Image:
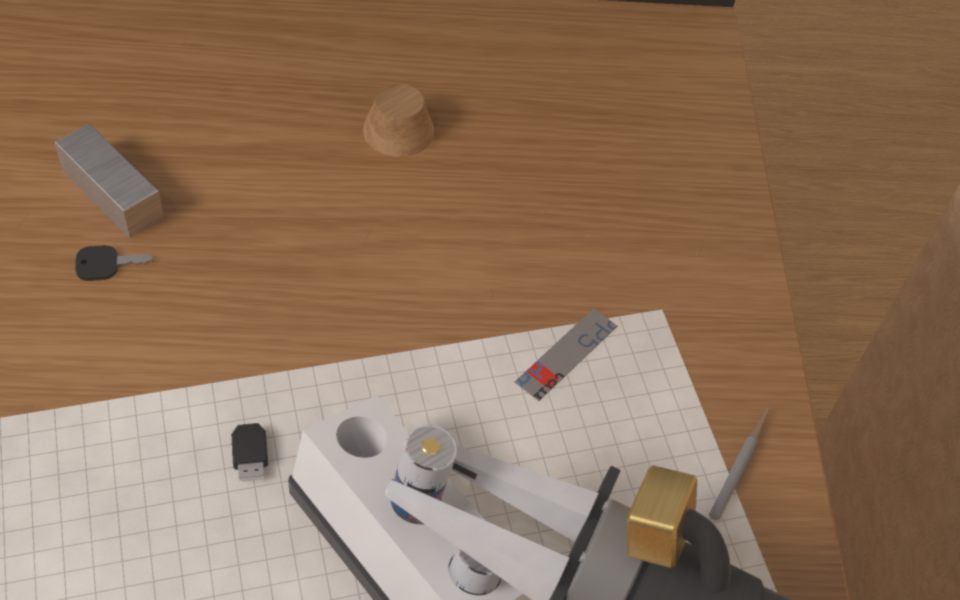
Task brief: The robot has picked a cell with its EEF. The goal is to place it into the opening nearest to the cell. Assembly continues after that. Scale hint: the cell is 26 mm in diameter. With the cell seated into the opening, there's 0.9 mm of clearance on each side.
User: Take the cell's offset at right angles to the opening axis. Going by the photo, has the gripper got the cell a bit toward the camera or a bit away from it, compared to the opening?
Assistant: A bit toward the camera, 4.6 mm.
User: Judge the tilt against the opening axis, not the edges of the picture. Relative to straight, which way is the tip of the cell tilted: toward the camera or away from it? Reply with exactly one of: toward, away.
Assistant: away
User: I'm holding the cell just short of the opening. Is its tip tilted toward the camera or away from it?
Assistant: Away from the camera.
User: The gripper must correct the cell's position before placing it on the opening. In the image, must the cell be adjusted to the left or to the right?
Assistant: To the right
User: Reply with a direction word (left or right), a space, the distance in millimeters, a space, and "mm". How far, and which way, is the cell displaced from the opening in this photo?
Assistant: left 1.5 mm
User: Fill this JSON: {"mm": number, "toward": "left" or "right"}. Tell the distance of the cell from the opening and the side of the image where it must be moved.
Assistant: {"mm": 1.5, "toward": "right"}
